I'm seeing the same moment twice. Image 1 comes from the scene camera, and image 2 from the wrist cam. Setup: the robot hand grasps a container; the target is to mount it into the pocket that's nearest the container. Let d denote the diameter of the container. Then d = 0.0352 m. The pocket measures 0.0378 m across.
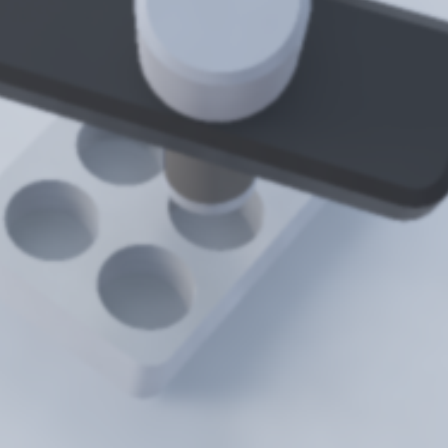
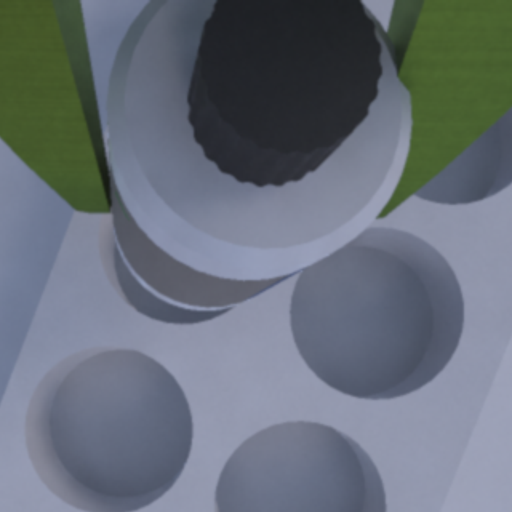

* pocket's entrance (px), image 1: [216, 209]
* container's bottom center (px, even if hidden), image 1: [210, 179]
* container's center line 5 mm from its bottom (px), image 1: [210, 172]
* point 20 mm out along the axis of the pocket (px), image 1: [223, 182]
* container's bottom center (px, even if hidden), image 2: [203, 220]
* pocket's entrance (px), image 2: [182, 238]
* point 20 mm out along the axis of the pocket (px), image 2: [177, 218]
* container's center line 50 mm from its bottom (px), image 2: [250, 135]
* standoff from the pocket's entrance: 18.6 mm
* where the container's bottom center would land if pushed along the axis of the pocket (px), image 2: [206, 239]
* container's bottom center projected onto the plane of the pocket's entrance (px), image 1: [203, 205]
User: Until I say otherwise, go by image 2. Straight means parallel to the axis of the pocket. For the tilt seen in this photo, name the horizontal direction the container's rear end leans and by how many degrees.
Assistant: Right, 8°
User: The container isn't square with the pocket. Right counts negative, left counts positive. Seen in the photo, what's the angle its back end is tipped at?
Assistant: -8°
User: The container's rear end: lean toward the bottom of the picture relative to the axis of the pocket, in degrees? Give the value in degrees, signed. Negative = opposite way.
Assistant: 0
